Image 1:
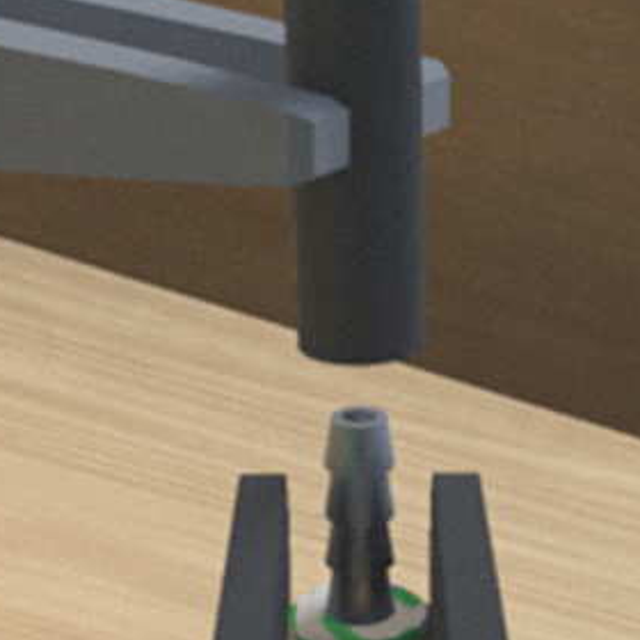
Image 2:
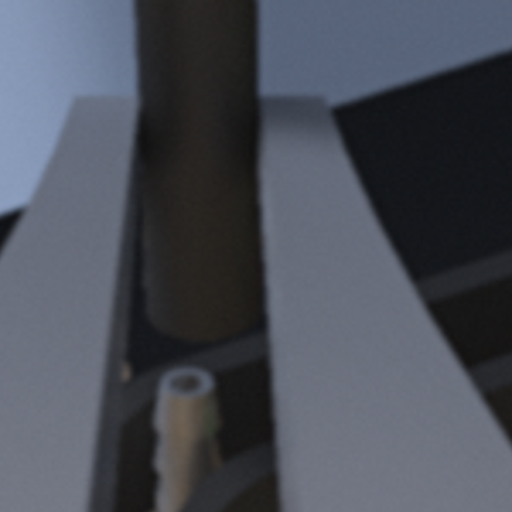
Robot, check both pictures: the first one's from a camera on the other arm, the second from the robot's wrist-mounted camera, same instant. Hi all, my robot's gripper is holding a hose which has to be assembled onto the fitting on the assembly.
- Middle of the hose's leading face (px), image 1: (361, 347)
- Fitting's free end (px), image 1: (359, 416)
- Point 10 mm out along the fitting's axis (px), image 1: (358, 307)
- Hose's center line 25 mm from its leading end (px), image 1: (353, 46)
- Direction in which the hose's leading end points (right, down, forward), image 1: [0.03, 0.92, 0.38]
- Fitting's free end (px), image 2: (186, 382)
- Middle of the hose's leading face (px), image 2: (204, 311)
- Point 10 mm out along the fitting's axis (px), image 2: (185, 292)
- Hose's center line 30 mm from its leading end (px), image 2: (196, 20)
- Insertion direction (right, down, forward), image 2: [0.01, 0.91, 0.41]
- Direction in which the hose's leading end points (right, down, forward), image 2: [0.02, 0.90, 0.44]
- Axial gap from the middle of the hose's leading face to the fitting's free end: 7.1 mm
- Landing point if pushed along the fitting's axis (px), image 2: (204, 374)
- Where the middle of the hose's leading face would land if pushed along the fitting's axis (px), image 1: (361, 425)
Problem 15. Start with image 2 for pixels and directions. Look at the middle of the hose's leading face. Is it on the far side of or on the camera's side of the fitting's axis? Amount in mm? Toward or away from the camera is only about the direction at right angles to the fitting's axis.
Far side, 1.4 mm
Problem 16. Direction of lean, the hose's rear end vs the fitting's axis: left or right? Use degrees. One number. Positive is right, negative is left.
-1
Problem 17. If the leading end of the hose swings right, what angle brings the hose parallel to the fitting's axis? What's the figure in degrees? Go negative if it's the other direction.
-1
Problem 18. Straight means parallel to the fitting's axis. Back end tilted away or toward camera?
toward
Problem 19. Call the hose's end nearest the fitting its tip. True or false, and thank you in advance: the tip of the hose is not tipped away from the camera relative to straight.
False
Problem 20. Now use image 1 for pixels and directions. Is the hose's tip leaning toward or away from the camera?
It's leaning toward the camera.
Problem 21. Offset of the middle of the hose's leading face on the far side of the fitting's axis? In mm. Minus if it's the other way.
-2.2
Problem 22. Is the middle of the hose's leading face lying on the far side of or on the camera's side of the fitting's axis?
Camera's side
